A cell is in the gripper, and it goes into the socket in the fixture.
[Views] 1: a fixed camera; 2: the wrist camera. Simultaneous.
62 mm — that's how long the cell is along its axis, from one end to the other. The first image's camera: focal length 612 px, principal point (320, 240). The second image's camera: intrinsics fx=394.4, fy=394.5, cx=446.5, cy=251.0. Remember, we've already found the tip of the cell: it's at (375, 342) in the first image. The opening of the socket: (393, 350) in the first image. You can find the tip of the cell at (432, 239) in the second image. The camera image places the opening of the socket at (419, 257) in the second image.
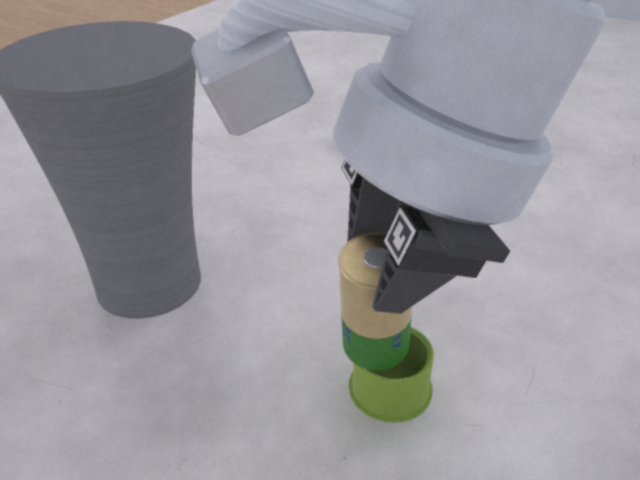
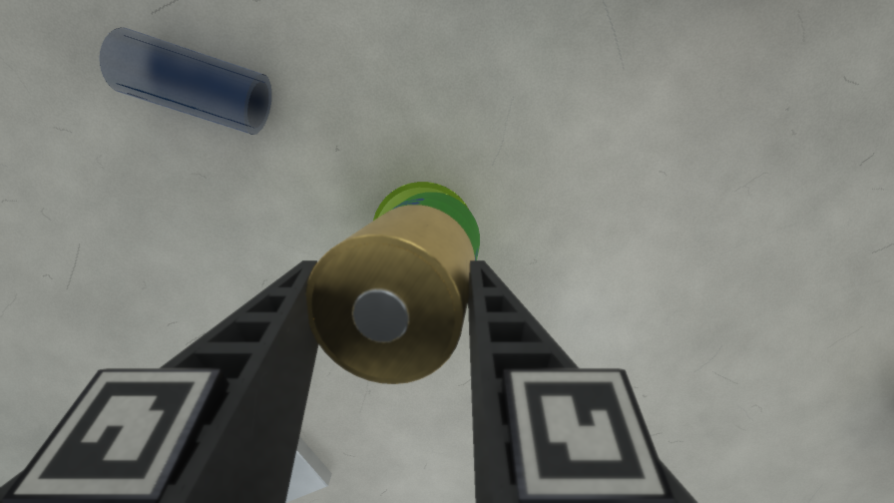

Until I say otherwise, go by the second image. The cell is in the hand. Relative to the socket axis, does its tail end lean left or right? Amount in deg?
Left, 8 deg
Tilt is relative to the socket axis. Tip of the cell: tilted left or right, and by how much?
Right by 8°
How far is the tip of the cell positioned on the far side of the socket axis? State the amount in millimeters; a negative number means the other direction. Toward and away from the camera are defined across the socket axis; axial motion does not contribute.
-8.4
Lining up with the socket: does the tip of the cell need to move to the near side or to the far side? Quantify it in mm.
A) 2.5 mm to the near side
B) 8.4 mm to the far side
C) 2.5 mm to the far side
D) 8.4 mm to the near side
B
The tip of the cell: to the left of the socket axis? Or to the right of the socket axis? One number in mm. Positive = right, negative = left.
3.9
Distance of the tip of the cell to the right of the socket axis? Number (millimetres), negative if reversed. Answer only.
3.9
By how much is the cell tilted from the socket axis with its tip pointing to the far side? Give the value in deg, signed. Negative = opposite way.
4
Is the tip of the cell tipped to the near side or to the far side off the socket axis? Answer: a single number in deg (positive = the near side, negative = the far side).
-4
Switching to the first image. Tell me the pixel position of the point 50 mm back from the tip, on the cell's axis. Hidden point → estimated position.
(376, 275)
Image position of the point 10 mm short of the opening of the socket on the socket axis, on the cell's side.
(395, 335)
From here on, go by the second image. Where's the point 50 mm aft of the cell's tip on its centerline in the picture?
(395, 293)
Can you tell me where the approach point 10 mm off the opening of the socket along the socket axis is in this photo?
(417, 268)
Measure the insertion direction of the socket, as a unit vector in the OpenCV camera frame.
[0.00, -0.36, 0.93]
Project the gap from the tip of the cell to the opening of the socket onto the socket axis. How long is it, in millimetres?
2.5 mm
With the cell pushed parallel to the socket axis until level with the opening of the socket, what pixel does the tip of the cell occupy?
(433, 236)
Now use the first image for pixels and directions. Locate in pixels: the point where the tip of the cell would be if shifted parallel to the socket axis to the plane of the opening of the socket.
(375, 345)
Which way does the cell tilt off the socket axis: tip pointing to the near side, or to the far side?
Far side
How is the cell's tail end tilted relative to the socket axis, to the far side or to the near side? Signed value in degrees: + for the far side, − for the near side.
-9
